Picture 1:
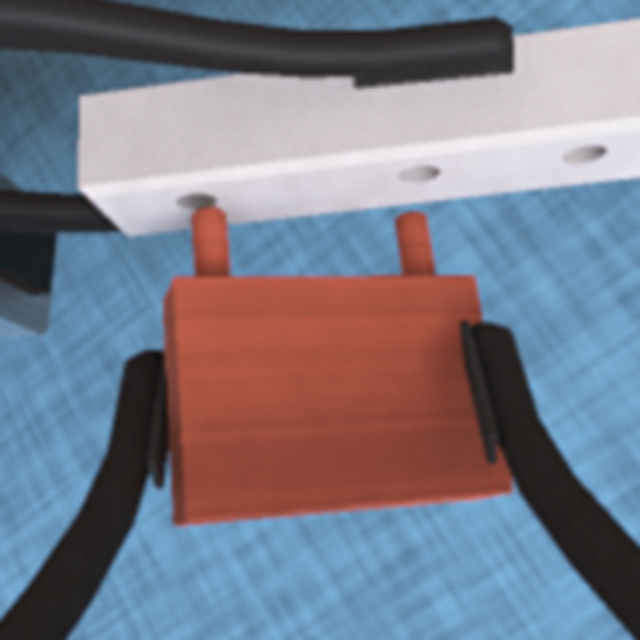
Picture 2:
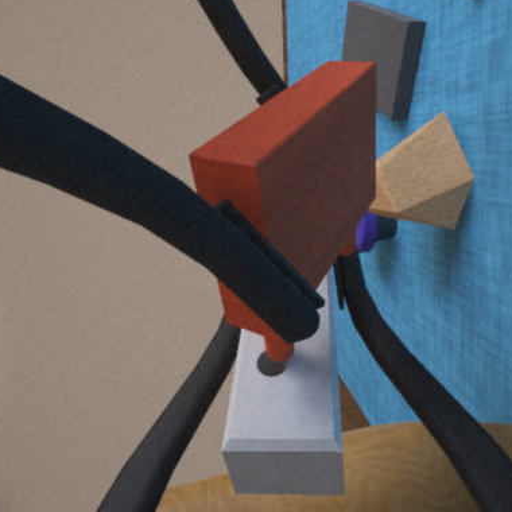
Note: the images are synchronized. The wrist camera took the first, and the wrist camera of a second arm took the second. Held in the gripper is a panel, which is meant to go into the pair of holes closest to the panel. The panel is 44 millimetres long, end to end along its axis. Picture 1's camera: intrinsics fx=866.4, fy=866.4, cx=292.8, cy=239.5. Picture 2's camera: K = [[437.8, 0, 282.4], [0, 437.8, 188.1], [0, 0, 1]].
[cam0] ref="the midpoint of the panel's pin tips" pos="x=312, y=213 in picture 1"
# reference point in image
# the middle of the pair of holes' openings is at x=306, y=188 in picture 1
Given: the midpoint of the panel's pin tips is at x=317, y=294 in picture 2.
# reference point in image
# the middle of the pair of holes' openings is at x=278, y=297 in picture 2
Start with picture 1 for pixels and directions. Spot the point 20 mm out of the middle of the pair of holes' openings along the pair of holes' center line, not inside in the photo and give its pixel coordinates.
x=316, y=320
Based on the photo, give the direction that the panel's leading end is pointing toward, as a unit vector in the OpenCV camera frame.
[-0.10, -0.93, 0.34]
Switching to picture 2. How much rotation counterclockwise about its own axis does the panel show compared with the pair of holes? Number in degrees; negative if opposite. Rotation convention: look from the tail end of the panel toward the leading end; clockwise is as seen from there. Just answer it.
-25
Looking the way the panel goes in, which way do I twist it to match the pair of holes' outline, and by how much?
Counterclockwise, 25°
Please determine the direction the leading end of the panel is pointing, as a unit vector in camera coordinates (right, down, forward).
[0.10, 0.86, 0.50]
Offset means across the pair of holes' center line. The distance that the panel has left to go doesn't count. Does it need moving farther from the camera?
Yes.
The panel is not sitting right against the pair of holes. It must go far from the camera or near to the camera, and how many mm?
Far from the camera, by 1.2 mm.
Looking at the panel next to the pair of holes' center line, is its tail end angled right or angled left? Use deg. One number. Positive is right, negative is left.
0
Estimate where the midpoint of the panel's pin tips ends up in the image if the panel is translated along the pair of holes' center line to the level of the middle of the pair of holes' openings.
x=317, y=296
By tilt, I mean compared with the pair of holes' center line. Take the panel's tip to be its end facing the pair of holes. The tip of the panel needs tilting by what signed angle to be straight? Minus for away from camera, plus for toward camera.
-2°
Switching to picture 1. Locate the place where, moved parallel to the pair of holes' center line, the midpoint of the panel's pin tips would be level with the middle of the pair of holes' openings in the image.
x=312, y=209
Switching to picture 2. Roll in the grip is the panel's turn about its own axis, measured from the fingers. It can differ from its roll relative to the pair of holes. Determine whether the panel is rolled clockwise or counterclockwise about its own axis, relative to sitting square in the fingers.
clockwise
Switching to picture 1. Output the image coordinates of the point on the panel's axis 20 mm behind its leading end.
x=327, y=338
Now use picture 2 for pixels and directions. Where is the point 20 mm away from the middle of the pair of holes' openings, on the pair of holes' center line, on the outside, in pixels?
x=267, y=224
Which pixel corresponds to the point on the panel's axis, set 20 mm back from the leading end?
x=310, y=218
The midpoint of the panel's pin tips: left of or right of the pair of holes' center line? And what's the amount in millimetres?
8.5 mm right
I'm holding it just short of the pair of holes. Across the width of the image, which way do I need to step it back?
To the left.
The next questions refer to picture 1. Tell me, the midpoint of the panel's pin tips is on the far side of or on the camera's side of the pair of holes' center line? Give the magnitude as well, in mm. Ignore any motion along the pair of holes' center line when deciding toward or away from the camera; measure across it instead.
8.6 mm to the far side
